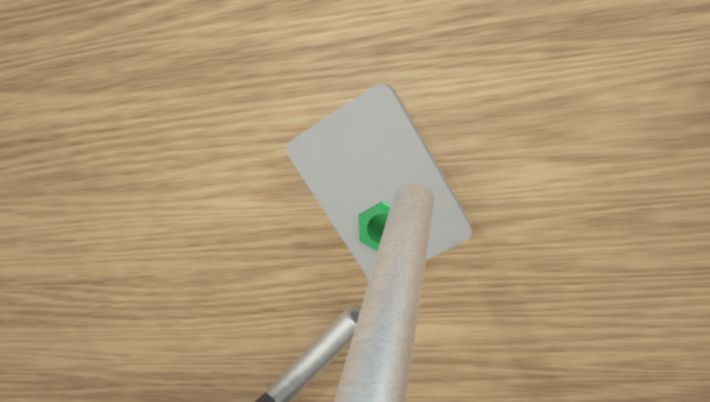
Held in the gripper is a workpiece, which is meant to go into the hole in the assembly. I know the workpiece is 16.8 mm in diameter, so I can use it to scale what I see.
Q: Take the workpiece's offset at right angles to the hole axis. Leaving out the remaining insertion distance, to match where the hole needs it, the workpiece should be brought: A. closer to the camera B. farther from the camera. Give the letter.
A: B

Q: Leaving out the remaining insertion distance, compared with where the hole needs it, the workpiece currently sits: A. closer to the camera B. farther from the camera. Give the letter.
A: A

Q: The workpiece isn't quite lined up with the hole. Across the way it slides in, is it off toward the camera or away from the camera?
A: toward

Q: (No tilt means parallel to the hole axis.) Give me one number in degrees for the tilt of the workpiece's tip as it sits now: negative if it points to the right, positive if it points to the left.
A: -3.1°

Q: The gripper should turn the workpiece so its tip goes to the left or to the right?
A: So the tip goes to the left.

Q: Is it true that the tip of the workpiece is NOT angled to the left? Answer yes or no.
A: yes

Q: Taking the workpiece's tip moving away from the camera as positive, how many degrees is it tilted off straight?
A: -19.6°

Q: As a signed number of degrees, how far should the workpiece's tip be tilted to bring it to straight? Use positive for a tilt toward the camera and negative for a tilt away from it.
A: -19.6°

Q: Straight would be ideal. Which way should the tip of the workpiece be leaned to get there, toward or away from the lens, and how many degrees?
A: Away from the lens, 19.6°

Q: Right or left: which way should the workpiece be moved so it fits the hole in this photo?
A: left
